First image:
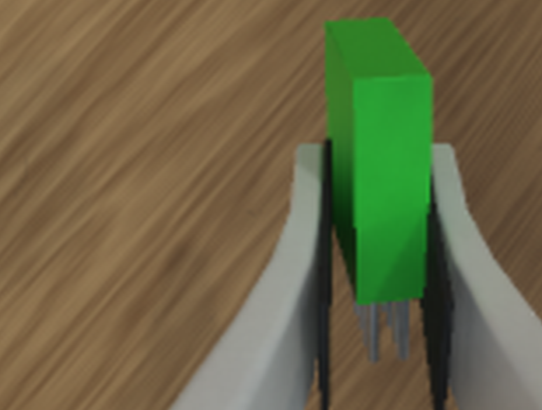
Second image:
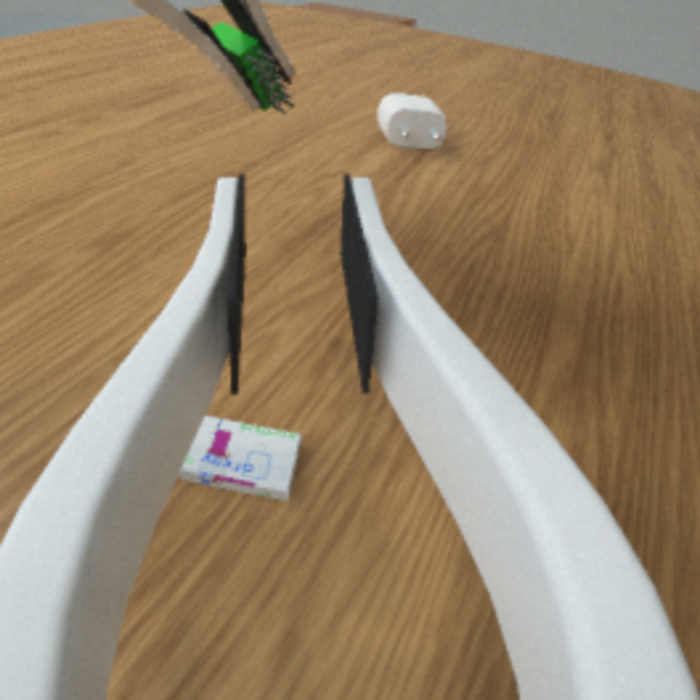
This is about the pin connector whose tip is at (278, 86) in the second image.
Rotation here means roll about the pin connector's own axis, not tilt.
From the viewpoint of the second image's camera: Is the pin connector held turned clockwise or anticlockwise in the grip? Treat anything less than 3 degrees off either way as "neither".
Clockwise

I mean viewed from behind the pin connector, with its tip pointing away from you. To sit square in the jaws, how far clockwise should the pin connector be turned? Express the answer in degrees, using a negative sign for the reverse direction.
9

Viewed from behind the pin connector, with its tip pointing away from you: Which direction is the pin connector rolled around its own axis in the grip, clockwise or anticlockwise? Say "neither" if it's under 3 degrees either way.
Anticlockwise
